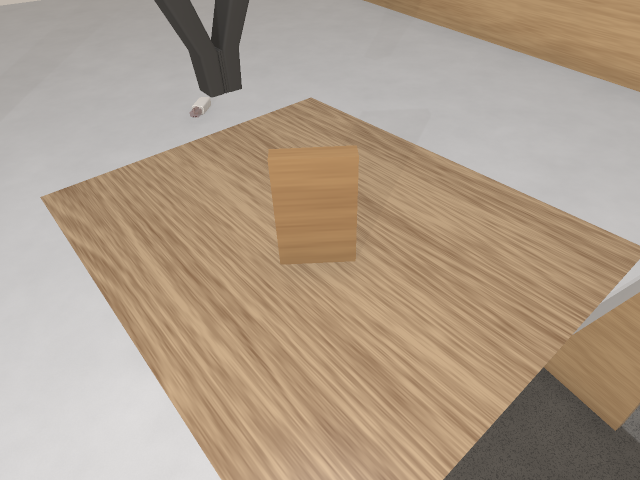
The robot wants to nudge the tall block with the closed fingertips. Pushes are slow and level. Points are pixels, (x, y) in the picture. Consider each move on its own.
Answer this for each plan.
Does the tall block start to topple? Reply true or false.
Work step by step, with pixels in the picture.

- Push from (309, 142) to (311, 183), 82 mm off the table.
Center of mass: (315, 209)
The push is 82 mm up, and the edge of the base is 8 mm past the center of mass.
Tipping takes table friction over about 0.1, and most tables have more.
Answer: true

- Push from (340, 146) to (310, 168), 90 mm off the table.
Center of mass: (315, 209)
The push is 90 mm up, and the edge of the base is 9 mm past the center of mass.
Tipping takes table friction over about 0.1, and most tables have more.
Answer: true
